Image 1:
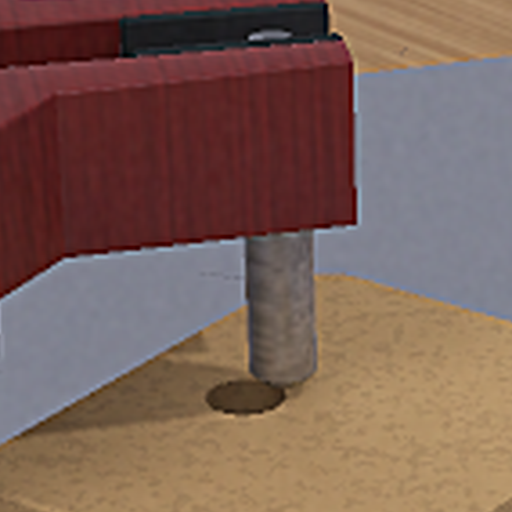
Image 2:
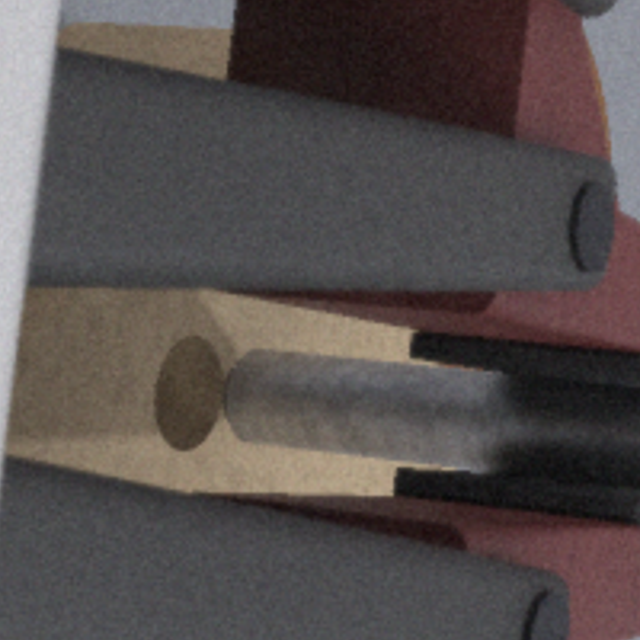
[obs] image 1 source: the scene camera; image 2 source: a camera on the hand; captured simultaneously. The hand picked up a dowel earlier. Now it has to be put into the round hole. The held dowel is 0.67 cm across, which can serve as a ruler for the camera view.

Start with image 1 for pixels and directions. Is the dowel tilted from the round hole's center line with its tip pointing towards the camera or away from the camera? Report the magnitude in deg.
0 degrees
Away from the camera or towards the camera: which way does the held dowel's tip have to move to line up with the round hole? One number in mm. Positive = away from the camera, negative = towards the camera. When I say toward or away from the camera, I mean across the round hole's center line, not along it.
-0.8
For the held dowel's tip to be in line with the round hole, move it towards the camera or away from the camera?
towards
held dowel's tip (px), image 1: (283, 379)
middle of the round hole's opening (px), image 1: (245, 397)
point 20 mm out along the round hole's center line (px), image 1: (237, 206)
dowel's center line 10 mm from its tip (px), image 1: (280, 284)
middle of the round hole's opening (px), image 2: (189, 393)
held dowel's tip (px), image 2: (239, 394)
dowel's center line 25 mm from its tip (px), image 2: (566, 430)
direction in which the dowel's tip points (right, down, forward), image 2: [-0.95, -0.09, 0.31]
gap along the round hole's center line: 1.4 mm
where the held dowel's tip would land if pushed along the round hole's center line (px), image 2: (222, 392)
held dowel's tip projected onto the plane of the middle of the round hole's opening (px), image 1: (284, 392)
